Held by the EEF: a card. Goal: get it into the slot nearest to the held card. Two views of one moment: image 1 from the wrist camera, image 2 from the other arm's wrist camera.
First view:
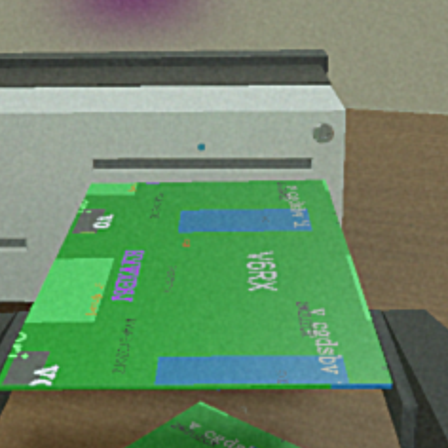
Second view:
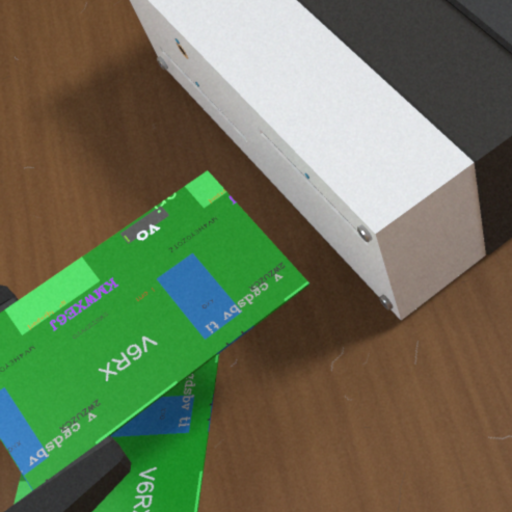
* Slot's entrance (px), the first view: [201, 164]
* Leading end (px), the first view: [207, 183]
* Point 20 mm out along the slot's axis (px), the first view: [198, 187]
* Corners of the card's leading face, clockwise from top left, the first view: [97, 183], [319, 179], [319, 183], [97, 186]
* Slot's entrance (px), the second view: [311, 184]
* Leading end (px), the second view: [256, 225]
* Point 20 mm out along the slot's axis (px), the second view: [255, 222]
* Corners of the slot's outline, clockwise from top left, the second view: [258, 128], [365, 239], [366, 244], [261, 133]
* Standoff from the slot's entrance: 20 mm
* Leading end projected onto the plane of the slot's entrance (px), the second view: [314, 186]
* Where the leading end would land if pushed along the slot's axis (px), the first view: [209, 160]
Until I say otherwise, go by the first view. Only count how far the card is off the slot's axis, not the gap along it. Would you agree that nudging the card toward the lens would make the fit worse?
Yes
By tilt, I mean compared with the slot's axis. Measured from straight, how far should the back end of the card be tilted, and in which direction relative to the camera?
2°, toward the camera
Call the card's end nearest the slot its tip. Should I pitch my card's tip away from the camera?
Yes.
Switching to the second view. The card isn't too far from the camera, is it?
No, it isn't.
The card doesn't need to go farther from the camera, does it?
Yes, it does.
